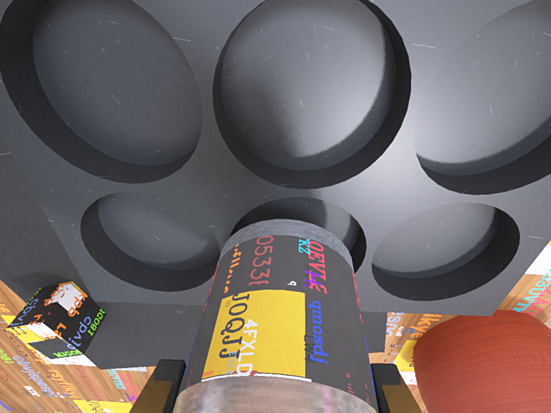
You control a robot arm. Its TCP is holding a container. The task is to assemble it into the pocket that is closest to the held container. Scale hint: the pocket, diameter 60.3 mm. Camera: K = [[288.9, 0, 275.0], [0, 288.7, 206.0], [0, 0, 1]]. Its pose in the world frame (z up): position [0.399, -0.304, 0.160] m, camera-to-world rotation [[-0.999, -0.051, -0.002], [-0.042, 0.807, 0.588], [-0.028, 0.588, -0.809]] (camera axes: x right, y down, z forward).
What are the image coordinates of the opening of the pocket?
(296, 253)
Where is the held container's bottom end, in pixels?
(285, 265)
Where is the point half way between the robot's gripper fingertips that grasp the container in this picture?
(277, 369)
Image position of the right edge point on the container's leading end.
(346, 267)
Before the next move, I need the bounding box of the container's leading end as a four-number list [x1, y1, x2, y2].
[226, 219, 346, 301]
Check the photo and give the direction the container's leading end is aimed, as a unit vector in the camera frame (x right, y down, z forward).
[0.08, -0.61, 0.79]
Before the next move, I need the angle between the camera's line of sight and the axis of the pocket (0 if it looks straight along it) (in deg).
45 deg
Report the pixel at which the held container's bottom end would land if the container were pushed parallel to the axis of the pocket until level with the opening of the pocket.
(285, 256)
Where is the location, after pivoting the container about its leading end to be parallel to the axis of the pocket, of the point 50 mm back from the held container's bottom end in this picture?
(285, 395)
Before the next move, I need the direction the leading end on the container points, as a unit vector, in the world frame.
[-0.05, -0.03, -1.00]
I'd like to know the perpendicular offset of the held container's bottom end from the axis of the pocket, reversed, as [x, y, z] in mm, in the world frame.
[-4.8, -2.2, 0.0]
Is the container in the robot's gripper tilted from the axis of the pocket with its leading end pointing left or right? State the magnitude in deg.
Right, 3 deg
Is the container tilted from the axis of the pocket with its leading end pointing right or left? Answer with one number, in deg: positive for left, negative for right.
-3
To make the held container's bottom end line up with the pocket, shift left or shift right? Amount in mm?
Right, 4.9 mm
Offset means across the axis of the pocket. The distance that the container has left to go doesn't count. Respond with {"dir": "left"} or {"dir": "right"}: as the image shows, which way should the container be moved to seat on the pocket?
{"dir": "right"}
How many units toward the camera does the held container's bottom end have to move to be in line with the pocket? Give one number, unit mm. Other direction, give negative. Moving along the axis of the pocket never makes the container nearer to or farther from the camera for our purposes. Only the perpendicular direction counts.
1.8
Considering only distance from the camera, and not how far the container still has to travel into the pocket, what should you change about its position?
Move it closer to the camera
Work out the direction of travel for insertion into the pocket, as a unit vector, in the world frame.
[0.00, 0.00, -1.00]
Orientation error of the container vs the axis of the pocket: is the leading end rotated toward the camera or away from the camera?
Toward
